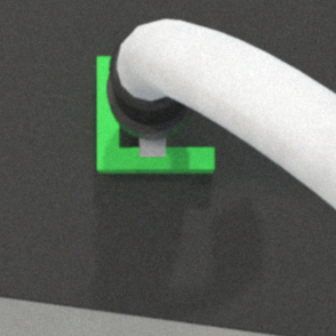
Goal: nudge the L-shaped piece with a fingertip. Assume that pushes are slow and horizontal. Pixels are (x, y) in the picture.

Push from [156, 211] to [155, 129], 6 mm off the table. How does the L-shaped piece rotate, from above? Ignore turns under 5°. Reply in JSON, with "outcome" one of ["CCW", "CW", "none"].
{"outcome": "CCW"}
